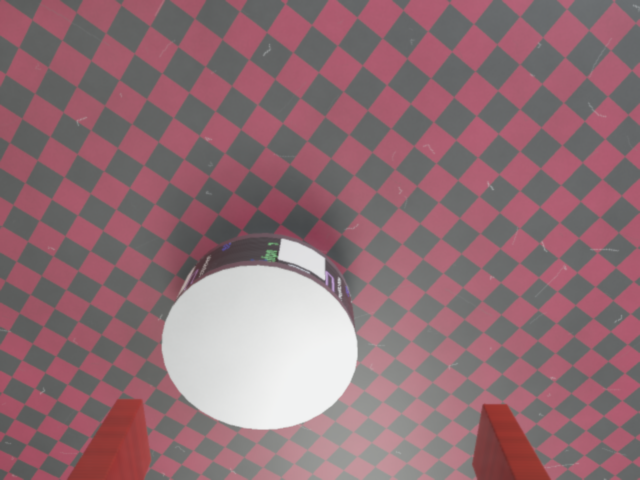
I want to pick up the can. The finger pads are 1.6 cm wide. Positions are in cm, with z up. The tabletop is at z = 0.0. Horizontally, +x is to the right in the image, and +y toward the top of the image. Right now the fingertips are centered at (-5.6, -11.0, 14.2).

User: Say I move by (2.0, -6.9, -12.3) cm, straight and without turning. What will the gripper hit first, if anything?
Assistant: The can

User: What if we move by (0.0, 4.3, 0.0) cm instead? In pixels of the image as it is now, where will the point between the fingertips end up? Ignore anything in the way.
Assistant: (311, 243)

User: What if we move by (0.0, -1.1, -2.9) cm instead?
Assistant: (314, 386)
